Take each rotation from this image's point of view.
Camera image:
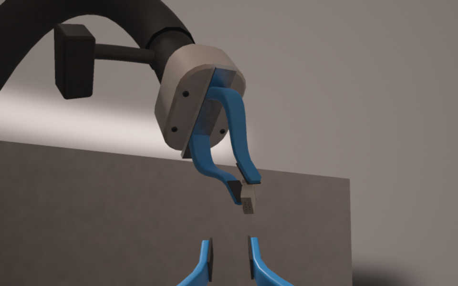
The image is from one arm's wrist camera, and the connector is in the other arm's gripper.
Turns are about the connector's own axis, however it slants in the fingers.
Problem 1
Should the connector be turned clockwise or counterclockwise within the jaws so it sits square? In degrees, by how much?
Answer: clockwise, 30°

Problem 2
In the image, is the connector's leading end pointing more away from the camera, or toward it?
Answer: toward

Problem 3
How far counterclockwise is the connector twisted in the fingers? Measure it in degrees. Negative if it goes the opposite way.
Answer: 30
